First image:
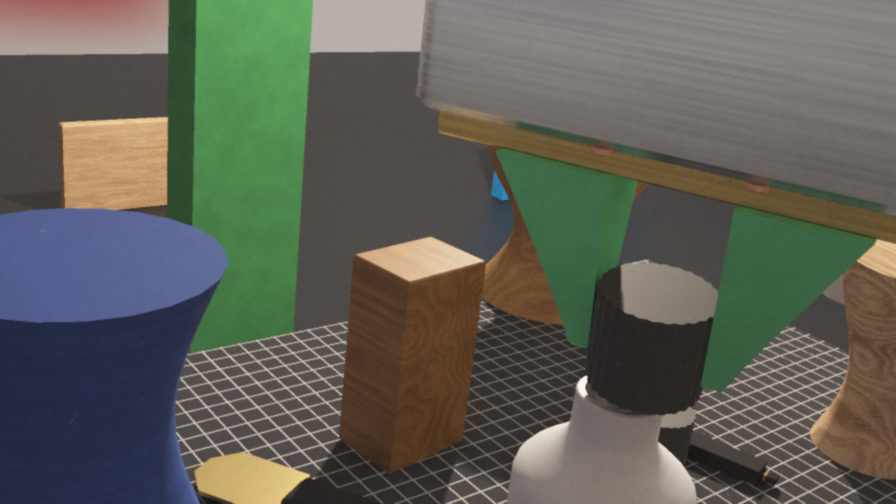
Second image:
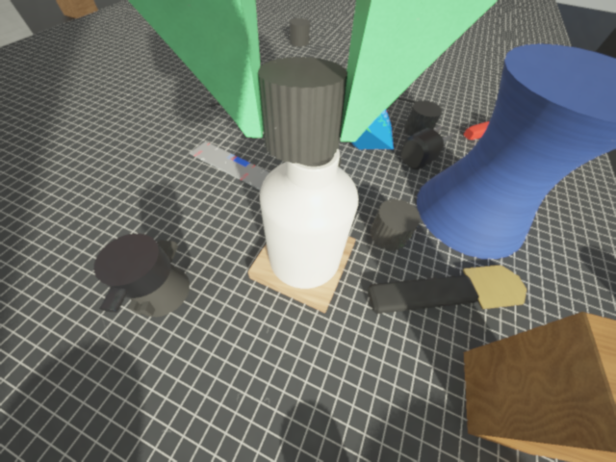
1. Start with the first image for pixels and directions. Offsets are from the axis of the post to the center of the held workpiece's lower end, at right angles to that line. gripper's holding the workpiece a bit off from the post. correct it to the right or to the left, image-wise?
to the left
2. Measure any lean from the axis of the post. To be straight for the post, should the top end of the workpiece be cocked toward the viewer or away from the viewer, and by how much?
Away from the viewer, 7.7°
